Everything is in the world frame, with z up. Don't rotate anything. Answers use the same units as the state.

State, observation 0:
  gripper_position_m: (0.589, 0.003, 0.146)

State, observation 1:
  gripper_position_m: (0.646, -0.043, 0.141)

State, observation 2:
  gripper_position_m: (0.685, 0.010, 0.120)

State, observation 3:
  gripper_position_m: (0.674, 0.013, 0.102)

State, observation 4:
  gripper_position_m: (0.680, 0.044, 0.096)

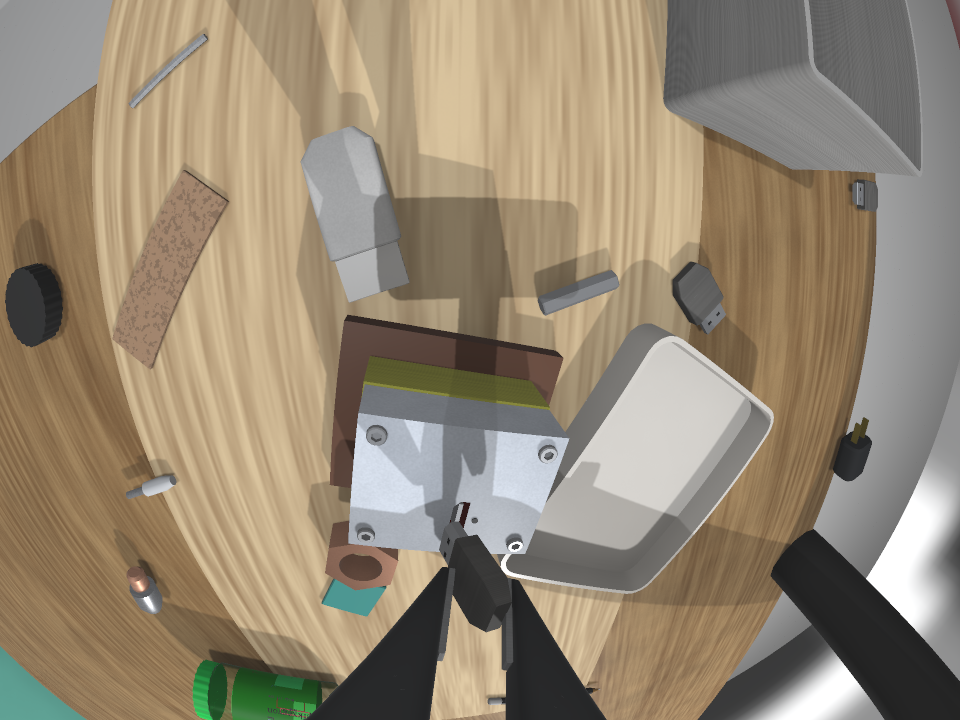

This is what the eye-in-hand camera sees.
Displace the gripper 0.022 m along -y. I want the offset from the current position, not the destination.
(0.000, -0.022, 0.000)

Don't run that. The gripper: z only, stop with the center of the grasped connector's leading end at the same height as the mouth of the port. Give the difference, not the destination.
(0.000, 0.000, -0.002)
